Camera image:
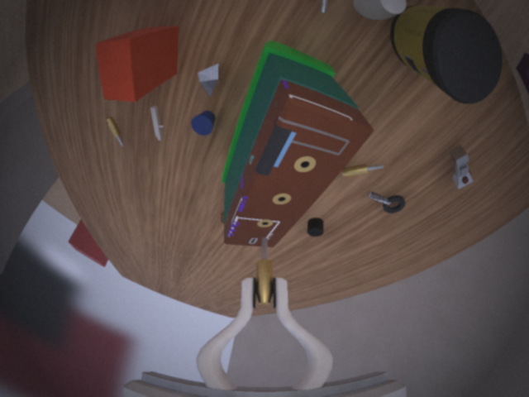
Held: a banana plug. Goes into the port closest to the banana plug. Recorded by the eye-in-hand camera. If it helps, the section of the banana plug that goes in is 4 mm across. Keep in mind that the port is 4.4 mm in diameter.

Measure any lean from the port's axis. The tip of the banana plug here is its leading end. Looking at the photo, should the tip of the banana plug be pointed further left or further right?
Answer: It should be pointed further left.
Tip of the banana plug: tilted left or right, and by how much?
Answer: Right by 5°
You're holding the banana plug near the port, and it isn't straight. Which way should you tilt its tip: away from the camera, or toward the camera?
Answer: toward
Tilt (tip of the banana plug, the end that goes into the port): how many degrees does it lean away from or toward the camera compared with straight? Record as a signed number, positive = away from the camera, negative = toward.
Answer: 6°
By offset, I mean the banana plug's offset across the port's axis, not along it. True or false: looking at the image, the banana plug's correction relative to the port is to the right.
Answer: True
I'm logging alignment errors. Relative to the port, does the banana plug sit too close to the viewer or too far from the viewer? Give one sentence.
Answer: It sits too far from the viewer.
